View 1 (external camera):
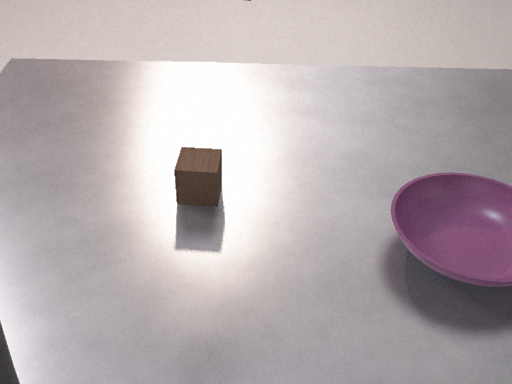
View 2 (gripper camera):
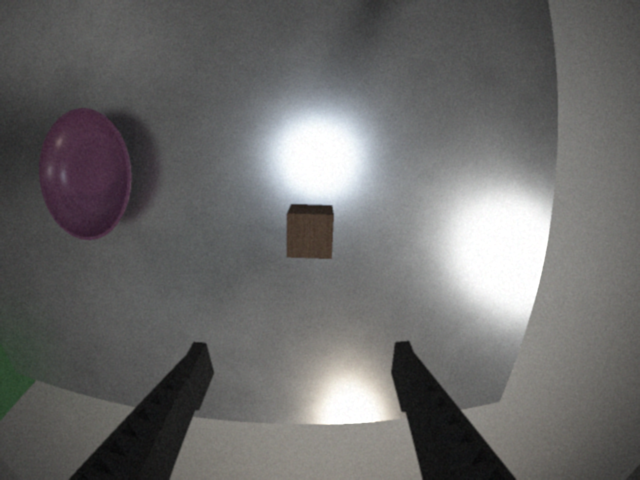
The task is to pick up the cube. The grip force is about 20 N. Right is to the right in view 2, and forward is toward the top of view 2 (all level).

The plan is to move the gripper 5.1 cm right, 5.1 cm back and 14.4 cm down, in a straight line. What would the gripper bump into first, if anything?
Nothing

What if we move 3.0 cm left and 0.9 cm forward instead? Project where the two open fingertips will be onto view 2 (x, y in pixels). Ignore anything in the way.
(140, 332) and (312, 339)

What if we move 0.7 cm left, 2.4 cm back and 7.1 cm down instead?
(240, 315) and (354, 314)

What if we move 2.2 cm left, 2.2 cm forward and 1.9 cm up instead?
(125, 334) and (339, 343)

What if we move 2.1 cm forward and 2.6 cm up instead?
(174, 358) and (418, 359)

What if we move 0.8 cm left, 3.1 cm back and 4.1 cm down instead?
(229, 354) and (357, 354)

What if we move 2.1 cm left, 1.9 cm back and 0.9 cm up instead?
(167, 399) and (336, 409)

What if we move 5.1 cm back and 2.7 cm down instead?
(242, 397) and (371, 397)

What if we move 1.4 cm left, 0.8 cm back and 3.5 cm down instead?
(208, 325) and (348, 326)
